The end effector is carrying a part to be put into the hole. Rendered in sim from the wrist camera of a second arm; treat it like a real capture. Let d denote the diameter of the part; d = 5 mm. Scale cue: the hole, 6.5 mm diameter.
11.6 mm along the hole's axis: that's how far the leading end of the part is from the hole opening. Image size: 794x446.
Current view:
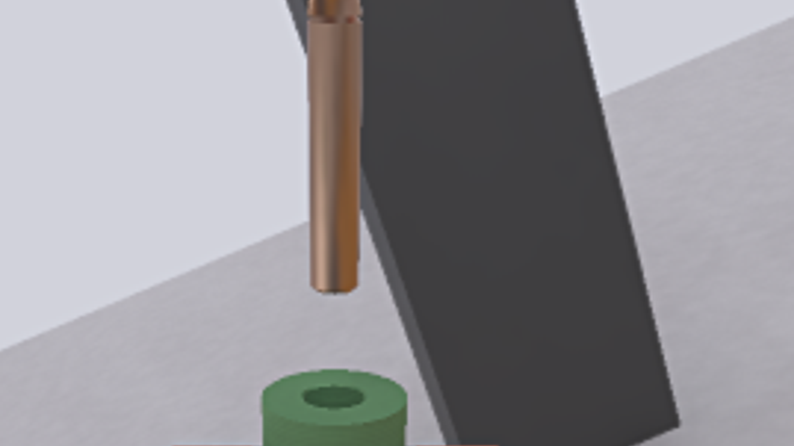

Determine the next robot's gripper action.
It's lined up and straight, so guide it straight in.
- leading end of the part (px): (334, 288)
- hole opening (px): (334, 395)
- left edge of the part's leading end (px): (314, 288)
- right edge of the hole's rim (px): (365, 395)
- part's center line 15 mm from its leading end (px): (334, 134)
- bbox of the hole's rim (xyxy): [303, 384, 364, 407]
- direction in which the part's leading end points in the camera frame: [0.00, 0.90, 0.44]
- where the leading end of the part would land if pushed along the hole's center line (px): (334, 395)
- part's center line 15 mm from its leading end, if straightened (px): (334, 134)
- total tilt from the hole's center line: 0 degrees
